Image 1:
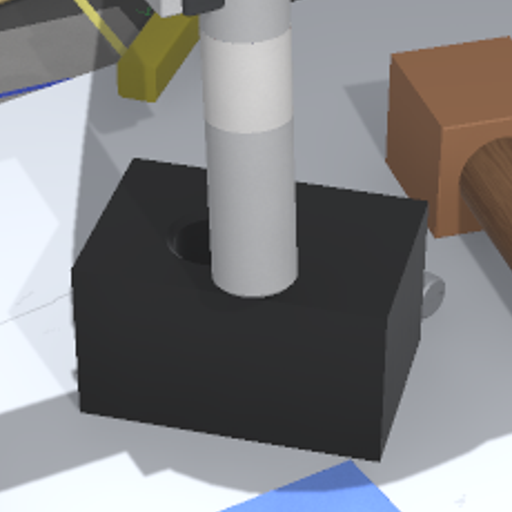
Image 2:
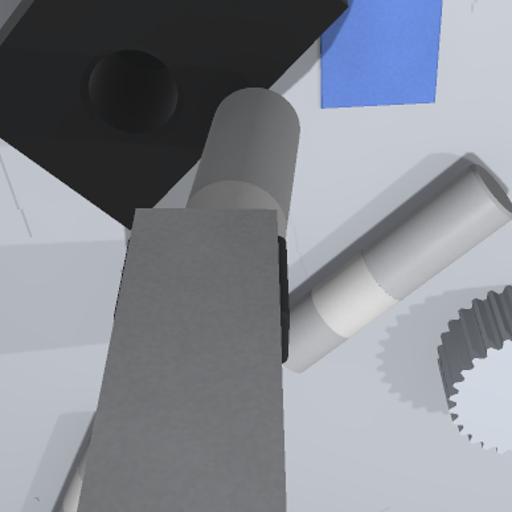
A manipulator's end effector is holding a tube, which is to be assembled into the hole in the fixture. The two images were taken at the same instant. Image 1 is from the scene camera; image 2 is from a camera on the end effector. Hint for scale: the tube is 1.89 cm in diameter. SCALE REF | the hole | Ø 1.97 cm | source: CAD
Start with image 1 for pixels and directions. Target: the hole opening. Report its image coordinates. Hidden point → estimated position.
(215, 237)
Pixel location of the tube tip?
(254, 277)
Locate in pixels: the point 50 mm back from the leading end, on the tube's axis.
(246, 70)
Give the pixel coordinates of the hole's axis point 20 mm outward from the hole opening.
(214, 164)
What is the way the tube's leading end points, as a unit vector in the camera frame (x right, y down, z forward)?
[0.01, 0.83, 0.56]
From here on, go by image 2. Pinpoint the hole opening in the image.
(132, 95)
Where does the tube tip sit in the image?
(256, 126)
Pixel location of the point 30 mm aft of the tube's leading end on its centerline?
(241, 197)
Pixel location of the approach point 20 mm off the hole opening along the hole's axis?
(121, 139)
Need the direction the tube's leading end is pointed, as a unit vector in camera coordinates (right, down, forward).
[0.11, -0.61, 0.78]
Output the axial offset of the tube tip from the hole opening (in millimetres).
7.0 mm
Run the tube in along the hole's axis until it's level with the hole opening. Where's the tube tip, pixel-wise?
(256, 112)
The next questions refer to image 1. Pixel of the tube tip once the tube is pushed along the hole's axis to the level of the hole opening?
(254, 303)
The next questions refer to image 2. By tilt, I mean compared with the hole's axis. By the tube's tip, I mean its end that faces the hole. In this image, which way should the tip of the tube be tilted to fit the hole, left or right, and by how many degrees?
Left, 6 degrees
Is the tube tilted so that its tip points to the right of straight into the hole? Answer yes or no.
yes
